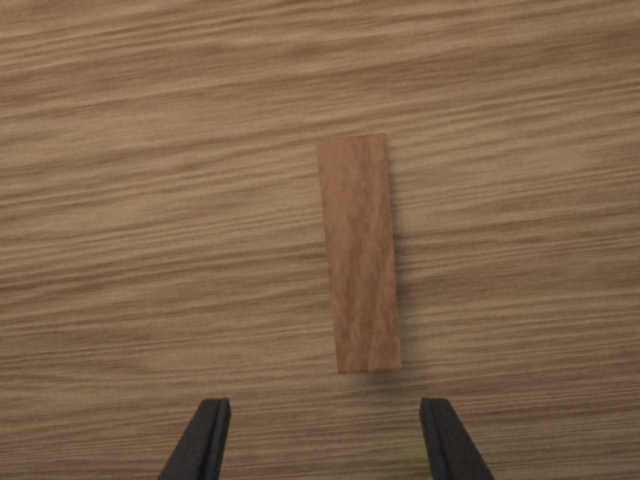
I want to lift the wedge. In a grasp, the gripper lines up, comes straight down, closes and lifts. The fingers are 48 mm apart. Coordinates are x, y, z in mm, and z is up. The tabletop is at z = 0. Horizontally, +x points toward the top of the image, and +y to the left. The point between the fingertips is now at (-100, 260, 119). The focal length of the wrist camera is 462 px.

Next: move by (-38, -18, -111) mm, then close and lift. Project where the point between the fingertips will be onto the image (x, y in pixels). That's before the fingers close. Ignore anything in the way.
(359, 269)

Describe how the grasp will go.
It's held firmly, and lifts cleanly.

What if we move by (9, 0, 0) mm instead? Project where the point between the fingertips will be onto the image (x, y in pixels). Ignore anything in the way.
(324, 381)

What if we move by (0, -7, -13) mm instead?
(348, 365)

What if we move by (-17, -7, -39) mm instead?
(344, 342)

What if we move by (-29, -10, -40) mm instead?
(352, 364)
